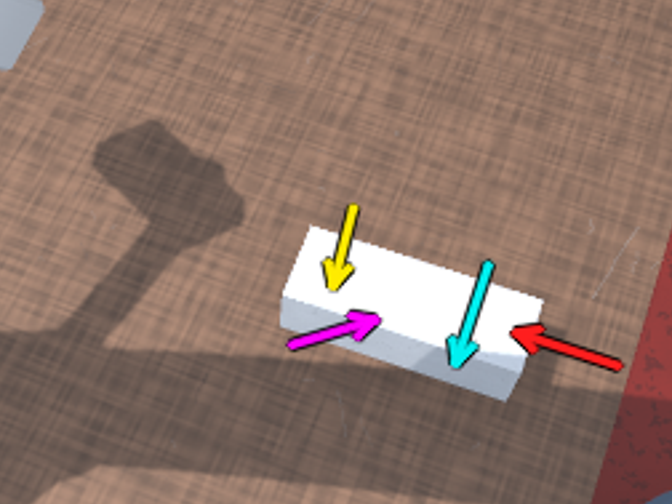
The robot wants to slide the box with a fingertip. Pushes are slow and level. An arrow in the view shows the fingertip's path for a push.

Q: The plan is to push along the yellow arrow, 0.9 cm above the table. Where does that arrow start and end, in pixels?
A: From (353, 207) to (333, 285)

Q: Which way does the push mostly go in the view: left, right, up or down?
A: down

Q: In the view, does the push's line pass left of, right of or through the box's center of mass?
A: Left of it

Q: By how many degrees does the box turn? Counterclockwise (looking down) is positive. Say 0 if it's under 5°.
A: 24
